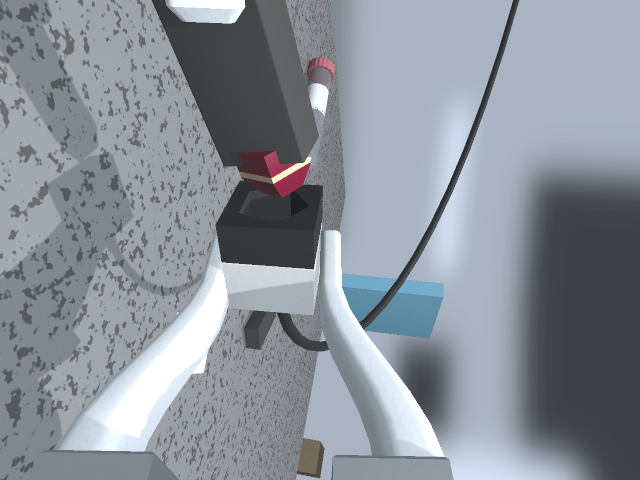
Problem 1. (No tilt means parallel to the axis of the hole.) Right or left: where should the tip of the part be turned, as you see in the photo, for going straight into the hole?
left
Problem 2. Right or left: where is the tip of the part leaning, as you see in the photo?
right
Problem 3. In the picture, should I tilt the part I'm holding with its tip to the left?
Yes
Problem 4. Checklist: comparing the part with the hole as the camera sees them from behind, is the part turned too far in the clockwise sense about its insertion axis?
Yes
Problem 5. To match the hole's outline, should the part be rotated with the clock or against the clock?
against
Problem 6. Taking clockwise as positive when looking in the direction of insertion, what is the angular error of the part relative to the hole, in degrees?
12°
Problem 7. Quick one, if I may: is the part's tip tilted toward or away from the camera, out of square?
Away
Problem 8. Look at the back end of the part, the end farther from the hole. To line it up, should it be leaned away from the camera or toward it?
Away
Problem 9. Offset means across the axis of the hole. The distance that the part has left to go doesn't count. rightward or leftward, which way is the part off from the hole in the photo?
rightward
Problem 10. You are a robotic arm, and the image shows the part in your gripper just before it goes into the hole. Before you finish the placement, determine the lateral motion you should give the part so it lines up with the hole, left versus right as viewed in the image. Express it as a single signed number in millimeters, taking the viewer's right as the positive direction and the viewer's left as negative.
-2.3 mm
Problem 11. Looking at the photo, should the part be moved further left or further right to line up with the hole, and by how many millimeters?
Further left, 2.3 mm
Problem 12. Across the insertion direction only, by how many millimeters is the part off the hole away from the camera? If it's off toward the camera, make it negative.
+3.2 mm
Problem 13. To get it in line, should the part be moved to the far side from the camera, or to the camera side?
To the camera side, 3.2 mm.
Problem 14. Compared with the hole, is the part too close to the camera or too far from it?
Too far
